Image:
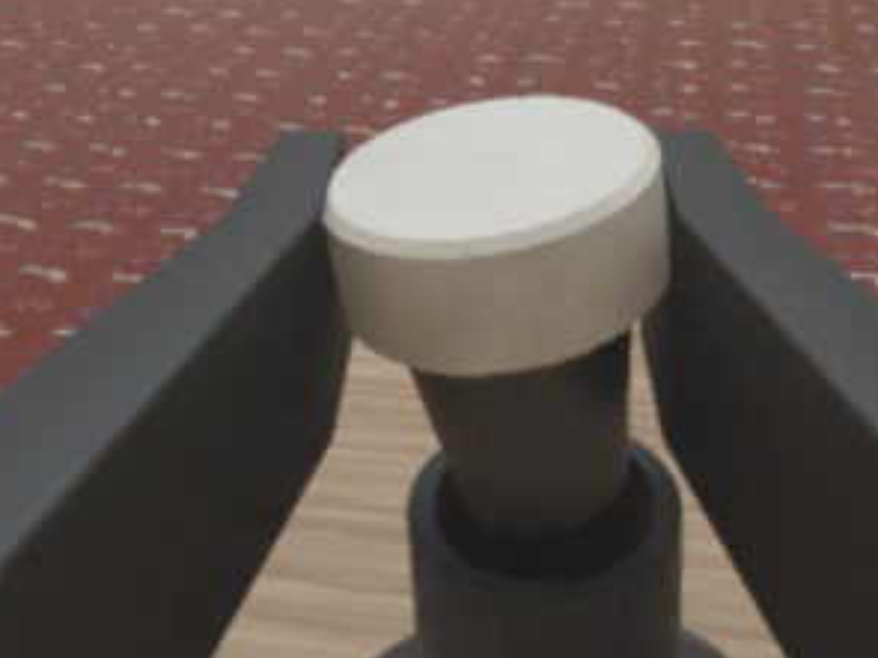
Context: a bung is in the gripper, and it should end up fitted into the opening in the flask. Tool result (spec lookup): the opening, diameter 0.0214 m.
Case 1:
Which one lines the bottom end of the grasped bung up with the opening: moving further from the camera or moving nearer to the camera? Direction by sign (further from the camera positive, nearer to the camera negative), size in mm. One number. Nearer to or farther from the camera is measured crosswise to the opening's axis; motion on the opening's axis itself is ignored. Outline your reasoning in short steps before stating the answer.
Bottom at x=542, y=471, opening at x=543, y=497
Gap along the axis ≈ 2.8 mm
Pushed straight in, it lands at x=542, y=495
Its miss has a component of 2.7 px further from the camera
Scale that way ≈ 7.19 px/mm
Offset = 2.7 / 7.19 = 0.4 mm
Answer: -0.4

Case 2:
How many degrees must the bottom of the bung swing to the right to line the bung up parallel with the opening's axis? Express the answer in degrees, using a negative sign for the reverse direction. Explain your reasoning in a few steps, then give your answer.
Bottom at x=542, y=471
30 mm back along its center line: x=492, y=190
If it were straight, that would be at x=534, y=185
The difference has a component of 42.4 px to the left
At about 11.49 px/mm, that's 42.4 / 11.49 = 3.7 mm
Its upper end leans asin(3.7 / 30) = 7° that way, so its bottom points to the right
Answer: -7

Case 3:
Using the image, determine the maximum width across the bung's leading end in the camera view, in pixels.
170

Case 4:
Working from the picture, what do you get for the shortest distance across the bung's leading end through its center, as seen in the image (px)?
115

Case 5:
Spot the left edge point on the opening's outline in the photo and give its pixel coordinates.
x=433, y=499

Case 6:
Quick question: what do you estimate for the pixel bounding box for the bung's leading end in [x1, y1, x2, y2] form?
[458, 416, 626, 533]

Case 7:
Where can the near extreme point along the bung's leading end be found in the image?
x=543, y=533

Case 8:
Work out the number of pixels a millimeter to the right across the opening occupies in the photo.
10.4

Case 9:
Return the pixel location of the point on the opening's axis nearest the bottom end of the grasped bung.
x=543, y=473
